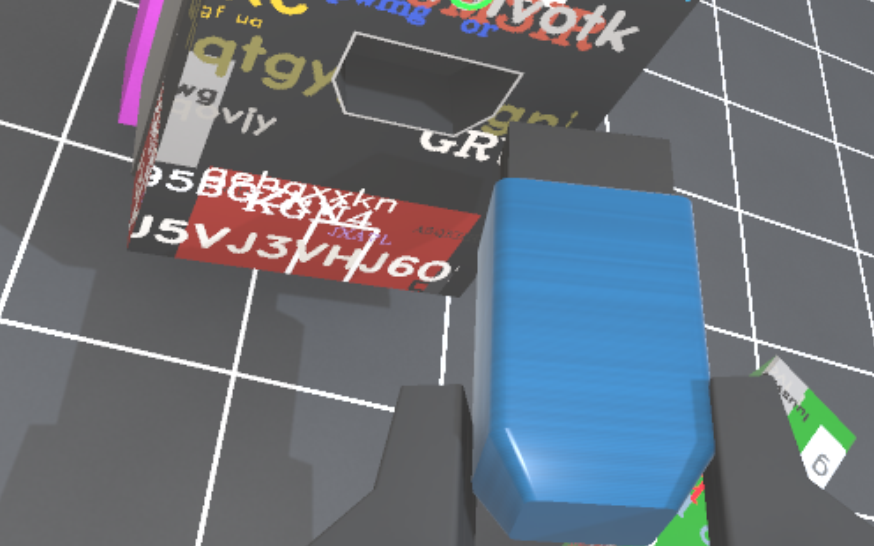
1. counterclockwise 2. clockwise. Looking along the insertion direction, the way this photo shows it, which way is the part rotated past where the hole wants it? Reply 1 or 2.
1
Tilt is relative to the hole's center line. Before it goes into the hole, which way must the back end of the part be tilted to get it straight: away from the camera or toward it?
The back end must be tilted 2° away from the camera.
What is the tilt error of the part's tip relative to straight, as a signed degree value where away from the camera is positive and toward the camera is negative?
+2°
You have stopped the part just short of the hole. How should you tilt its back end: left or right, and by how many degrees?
Right, 6°
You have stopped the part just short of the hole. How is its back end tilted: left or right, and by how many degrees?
Left, 6°
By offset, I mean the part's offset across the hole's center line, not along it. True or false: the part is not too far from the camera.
False
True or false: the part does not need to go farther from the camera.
True
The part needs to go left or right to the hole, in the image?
Left
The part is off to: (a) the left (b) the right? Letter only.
b
